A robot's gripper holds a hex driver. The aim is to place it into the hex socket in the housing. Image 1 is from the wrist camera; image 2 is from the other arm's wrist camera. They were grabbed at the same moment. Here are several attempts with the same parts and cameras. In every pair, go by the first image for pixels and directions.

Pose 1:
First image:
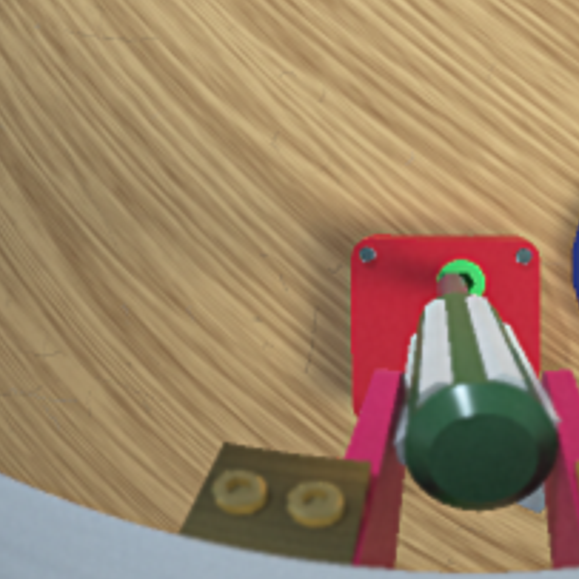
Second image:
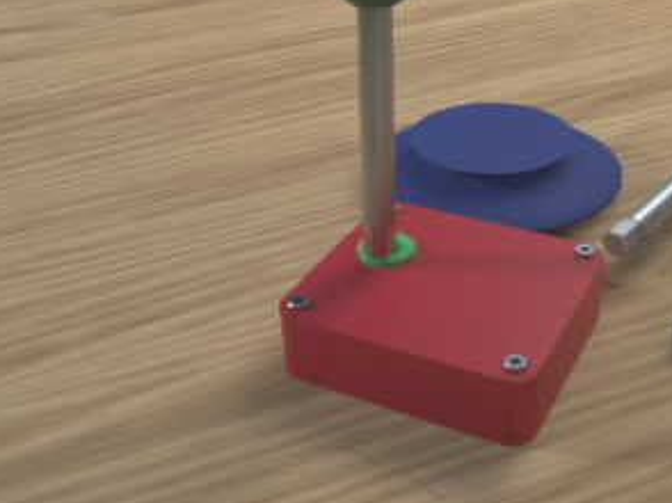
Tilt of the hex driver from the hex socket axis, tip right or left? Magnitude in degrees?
left, 2 deg
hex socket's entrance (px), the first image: (461, 283)

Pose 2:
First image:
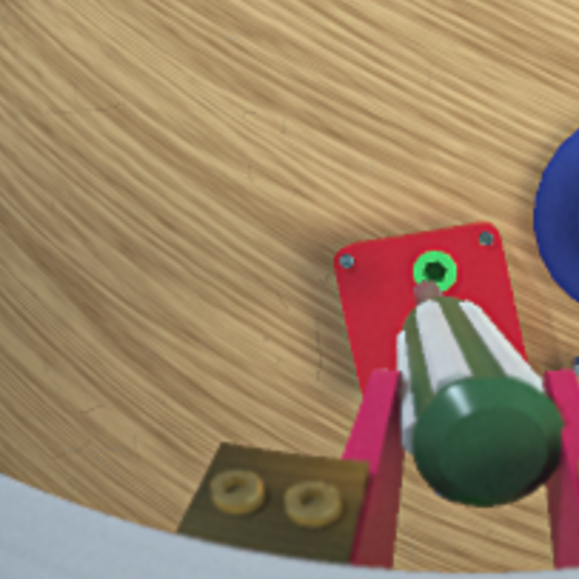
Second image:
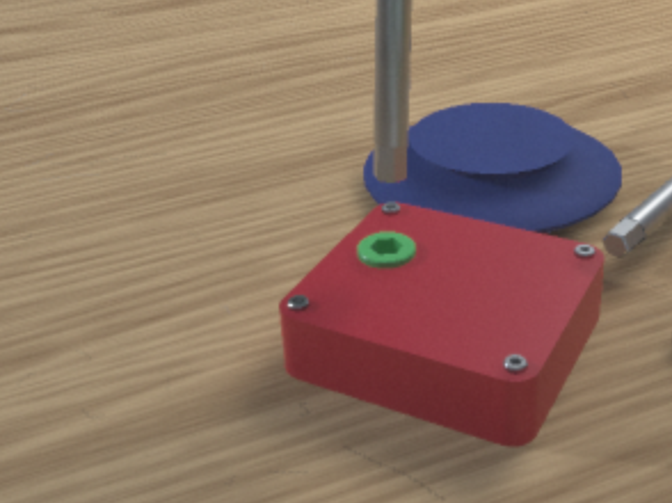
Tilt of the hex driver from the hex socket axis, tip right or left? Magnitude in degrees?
left, 7 deg
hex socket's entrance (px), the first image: (434, 272)

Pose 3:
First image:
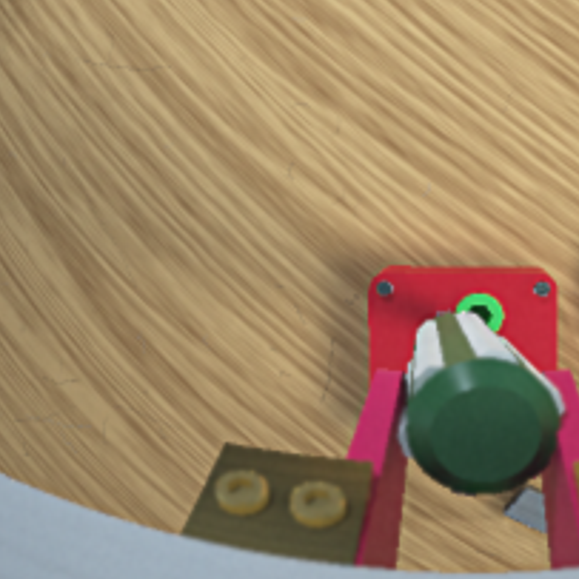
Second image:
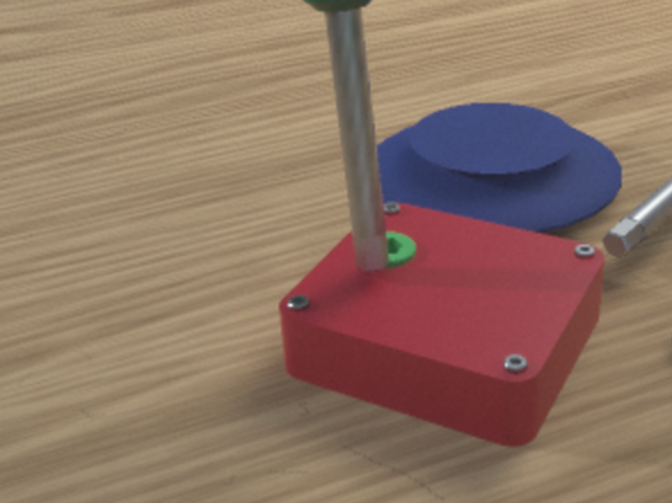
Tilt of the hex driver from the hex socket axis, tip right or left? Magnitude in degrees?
left, 4 deg
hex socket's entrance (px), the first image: (479, 316)
